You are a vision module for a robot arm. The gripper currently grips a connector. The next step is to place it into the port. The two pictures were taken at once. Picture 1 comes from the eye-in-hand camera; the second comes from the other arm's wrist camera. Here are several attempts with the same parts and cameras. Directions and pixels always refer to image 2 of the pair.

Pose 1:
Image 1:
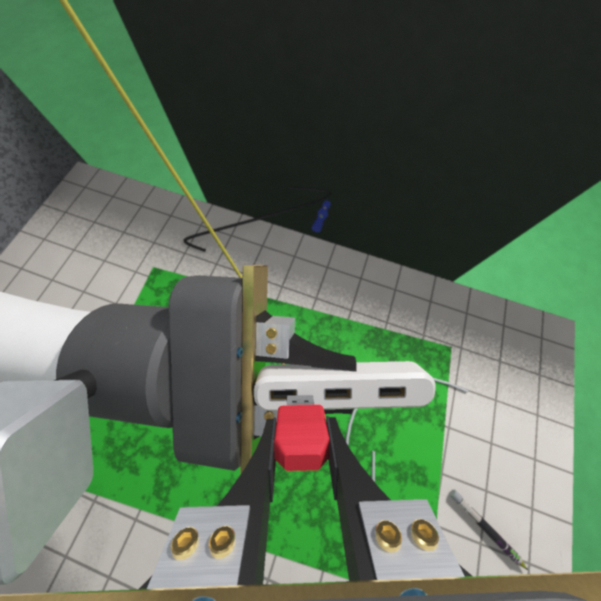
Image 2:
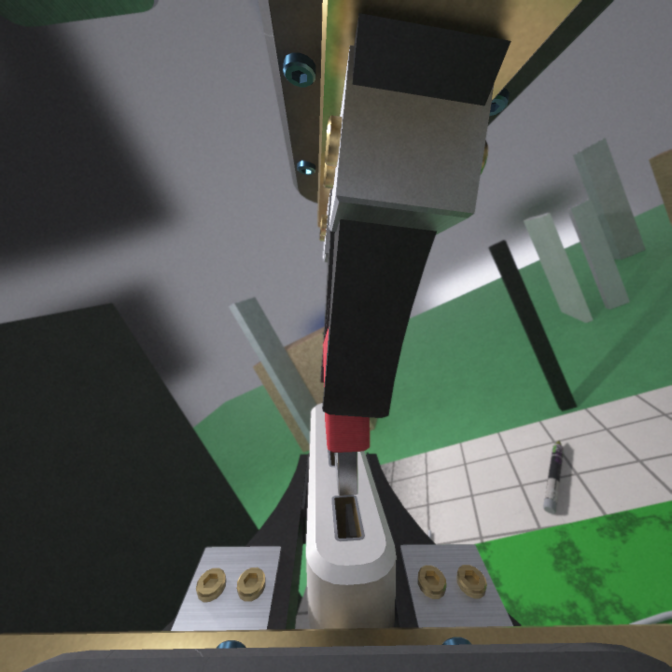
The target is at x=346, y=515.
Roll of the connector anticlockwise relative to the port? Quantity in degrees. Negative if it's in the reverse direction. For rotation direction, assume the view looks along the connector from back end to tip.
0
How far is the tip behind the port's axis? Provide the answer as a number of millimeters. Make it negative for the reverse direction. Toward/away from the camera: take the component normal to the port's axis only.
8.0
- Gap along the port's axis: 3.3 mm

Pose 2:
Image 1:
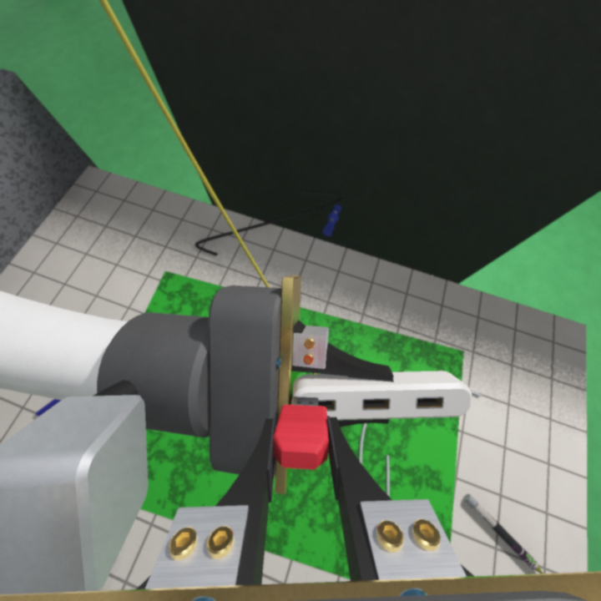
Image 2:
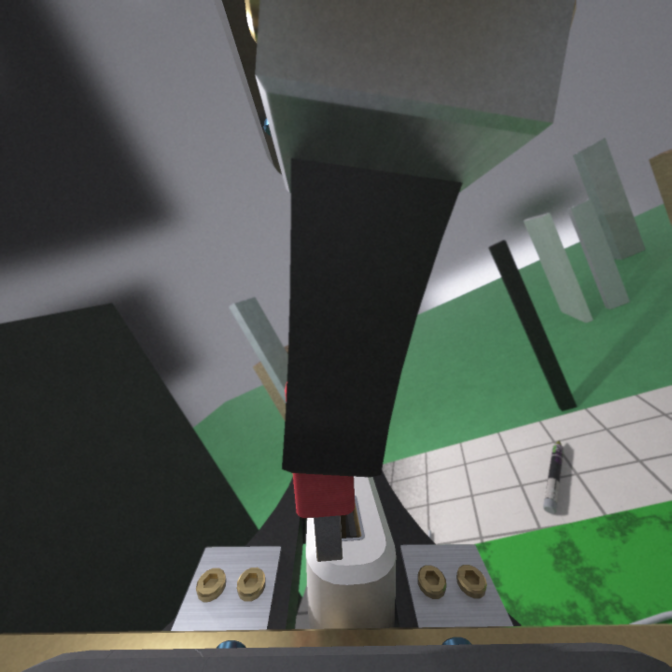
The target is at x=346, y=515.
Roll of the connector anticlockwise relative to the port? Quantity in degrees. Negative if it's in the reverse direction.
-1
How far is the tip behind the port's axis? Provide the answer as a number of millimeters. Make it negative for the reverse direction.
-8.3
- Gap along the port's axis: 3.4 mm
